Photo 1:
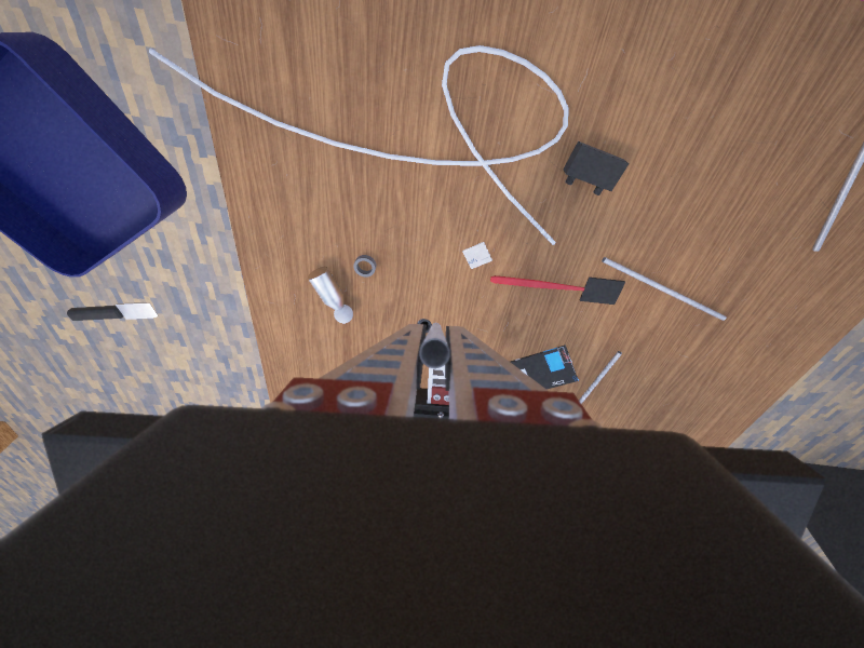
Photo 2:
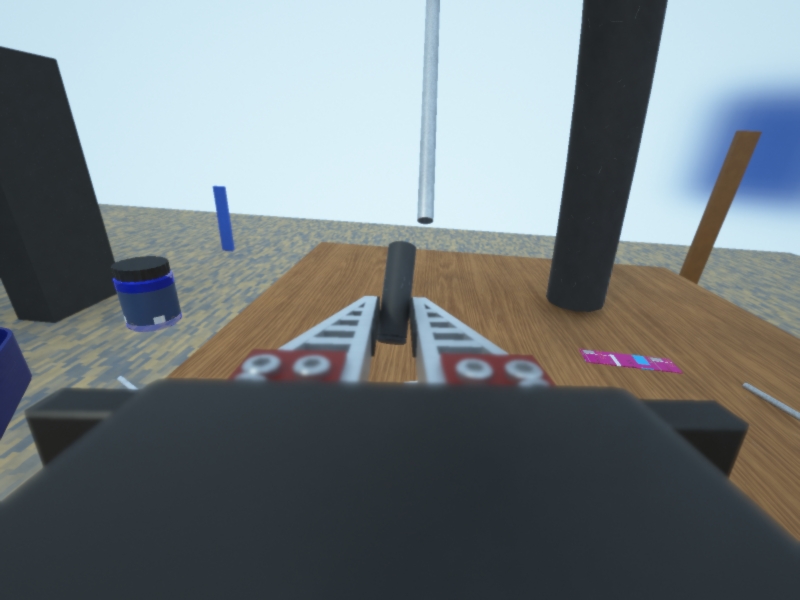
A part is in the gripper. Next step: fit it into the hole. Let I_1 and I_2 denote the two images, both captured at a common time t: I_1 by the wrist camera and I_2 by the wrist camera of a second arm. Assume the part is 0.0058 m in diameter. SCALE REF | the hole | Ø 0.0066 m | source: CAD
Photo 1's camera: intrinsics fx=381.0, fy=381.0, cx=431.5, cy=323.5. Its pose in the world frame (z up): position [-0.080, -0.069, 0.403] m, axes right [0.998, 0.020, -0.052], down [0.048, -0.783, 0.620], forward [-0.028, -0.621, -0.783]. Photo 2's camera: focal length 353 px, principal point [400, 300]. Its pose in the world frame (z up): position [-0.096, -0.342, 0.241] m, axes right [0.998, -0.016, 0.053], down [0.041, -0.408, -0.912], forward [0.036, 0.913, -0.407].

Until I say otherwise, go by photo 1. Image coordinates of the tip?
[436, 327]
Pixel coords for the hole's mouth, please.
[424, 326]
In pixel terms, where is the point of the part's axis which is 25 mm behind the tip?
[436, 328]
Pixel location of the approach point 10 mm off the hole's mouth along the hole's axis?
[425, 326]
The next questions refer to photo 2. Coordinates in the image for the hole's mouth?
[402, 246]
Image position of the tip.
[425, 220]
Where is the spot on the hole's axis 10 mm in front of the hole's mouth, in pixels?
[405, 219]
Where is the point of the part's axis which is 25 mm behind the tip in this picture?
[427, 157]
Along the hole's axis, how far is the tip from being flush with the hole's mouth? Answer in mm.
10.5 mm
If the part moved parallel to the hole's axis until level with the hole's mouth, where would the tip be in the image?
[422, 248]
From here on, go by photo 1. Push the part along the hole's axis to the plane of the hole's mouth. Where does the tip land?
[435, 326]
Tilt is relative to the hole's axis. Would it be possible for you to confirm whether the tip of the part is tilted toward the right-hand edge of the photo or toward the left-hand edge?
It is tilted toward the right-hand edge.
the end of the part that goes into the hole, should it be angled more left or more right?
left
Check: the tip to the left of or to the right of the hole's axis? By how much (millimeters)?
right, 6.8 mm
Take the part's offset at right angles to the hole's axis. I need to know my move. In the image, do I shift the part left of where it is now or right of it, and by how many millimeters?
Left of it, 6.8 mm
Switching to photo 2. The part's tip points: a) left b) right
b
